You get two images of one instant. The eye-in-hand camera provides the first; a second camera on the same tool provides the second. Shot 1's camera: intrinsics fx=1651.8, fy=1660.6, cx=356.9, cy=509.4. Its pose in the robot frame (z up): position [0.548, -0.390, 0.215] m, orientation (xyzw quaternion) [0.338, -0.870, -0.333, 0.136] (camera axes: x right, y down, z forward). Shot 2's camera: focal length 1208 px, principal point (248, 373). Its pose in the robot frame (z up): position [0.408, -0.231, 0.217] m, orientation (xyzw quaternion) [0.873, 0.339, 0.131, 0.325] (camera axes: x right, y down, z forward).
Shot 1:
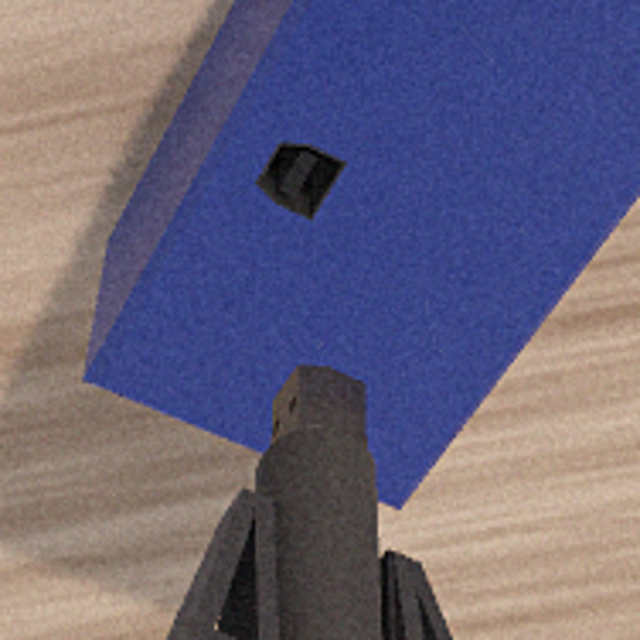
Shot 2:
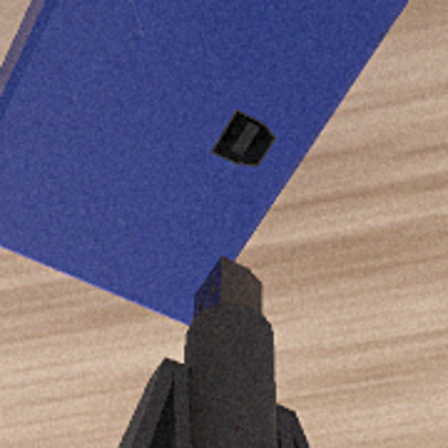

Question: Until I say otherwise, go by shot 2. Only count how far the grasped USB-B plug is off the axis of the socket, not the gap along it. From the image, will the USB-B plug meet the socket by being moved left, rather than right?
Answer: No
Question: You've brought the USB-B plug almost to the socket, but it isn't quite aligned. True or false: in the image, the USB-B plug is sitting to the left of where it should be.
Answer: True
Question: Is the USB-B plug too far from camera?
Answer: No
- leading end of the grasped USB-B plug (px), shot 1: (316, 394)
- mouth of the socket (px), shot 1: (298, 177)
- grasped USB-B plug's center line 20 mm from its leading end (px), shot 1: (315, 526)
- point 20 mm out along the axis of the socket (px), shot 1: (296, 268)
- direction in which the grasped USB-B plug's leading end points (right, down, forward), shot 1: [-0.01, -0.68, 0.73]
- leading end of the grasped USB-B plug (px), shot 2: (230, 285)
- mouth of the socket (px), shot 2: (245, 141)
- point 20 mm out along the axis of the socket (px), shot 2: (246, 206)
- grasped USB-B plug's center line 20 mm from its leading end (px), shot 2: (228, 374)
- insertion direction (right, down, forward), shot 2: [-0.01, -0.66, 0.75]
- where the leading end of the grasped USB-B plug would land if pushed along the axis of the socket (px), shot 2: (231, 136)
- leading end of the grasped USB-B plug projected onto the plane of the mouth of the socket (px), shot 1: (318, 184)
